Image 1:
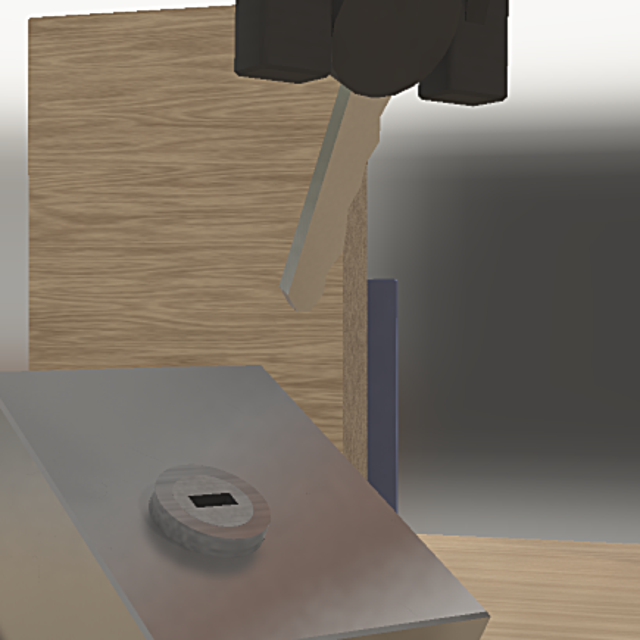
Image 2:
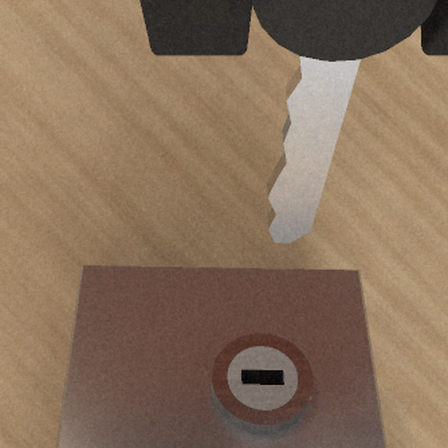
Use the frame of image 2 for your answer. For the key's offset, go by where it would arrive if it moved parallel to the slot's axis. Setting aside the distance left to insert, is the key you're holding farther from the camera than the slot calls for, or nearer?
Farther
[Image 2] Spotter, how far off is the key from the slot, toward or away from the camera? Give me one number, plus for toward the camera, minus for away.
-4 mm
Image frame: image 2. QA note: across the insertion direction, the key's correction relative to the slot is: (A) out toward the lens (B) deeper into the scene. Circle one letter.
A
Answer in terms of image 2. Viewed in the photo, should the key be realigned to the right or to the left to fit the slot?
Right
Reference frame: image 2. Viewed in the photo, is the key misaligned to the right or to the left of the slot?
Left
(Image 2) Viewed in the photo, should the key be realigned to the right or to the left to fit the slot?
Right
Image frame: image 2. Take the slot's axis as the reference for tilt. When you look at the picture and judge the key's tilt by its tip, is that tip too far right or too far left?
The tip is too far left.
